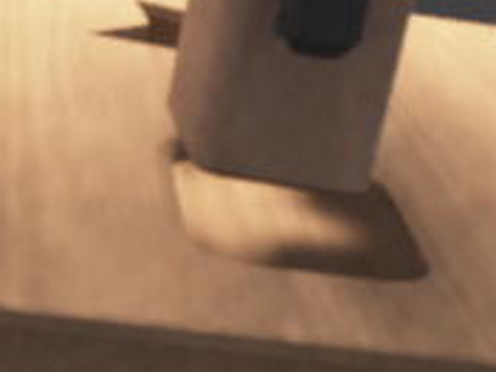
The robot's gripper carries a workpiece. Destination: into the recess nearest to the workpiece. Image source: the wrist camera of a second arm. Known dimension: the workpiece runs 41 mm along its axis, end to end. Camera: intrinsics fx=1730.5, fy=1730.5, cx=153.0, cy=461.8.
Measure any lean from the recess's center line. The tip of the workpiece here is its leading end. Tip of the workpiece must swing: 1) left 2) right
2

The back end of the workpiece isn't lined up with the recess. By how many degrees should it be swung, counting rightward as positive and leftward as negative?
-2°

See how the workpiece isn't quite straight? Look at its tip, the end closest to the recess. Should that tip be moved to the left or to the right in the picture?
Right

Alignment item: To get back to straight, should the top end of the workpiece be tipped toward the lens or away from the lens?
The top end should be tipped 4° toward the lens.

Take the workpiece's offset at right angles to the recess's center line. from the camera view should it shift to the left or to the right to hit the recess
to the right

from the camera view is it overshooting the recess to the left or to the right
to the left

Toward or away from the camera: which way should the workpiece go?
Toward the camera

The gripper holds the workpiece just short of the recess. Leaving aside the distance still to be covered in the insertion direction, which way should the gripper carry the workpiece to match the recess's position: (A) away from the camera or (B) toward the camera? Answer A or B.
B

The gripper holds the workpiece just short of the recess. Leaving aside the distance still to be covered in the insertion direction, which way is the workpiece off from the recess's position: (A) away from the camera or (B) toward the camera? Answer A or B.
A
